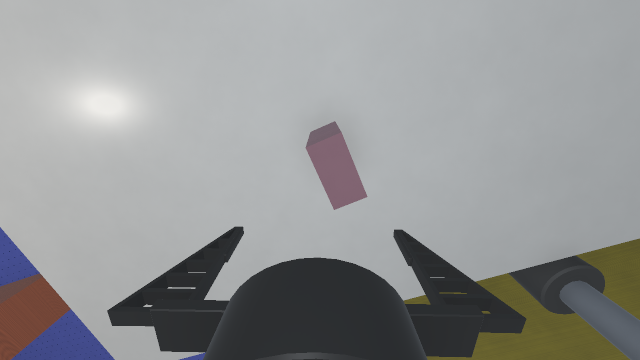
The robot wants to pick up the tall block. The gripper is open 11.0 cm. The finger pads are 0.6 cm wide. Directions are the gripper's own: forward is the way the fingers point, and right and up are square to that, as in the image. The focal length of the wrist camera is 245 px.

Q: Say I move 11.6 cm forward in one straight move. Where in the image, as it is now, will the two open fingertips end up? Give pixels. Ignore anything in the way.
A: (273, 179) and (366, 181)

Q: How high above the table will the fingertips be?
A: 3.5 cm

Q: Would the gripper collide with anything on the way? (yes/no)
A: no
